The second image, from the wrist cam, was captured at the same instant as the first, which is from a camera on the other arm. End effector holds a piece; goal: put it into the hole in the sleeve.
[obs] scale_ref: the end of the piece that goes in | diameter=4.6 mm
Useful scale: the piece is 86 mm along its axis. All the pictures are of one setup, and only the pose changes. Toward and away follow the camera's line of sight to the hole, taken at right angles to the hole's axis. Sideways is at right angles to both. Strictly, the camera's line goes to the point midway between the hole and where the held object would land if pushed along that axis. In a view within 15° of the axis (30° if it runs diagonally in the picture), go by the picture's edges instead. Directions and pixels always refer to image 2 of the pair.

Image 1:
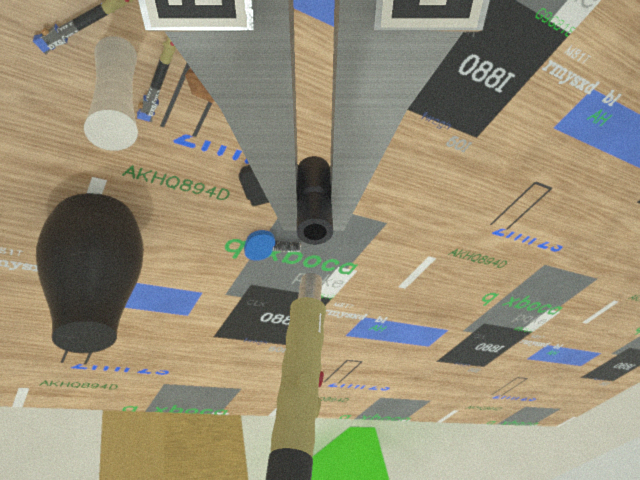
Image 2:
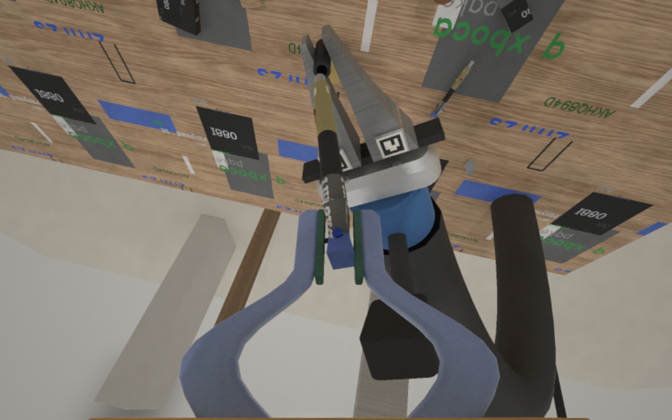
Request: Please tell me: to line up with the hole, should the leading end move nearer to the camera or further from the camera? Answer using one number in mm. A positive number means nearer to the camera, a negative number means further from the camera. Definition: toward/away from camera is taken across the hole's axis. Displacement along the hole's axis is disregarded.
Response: -2.7
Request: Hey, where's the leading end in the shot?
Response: (320, 78)
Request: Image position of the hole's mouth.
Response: (321, 70)

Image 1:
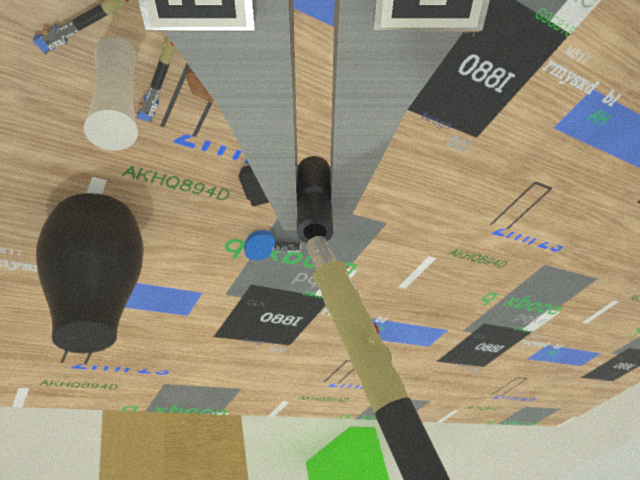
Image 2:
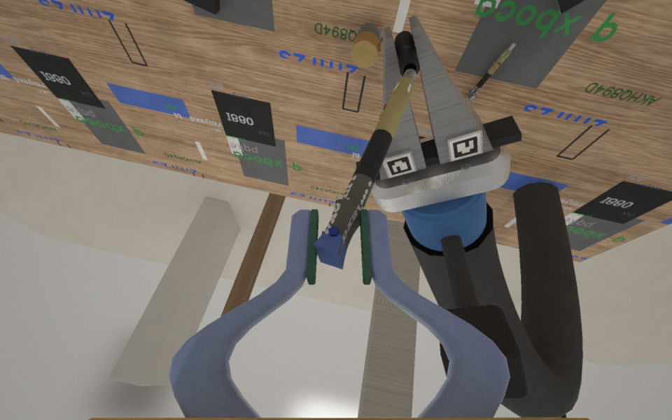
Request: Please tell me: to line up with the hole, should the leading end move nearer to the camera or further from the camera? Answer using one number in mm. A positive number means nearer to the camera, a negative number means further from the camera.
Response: 0.0
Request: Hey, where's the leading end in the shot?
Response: (410, 74)
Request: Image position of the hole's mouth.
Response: (409, 69)
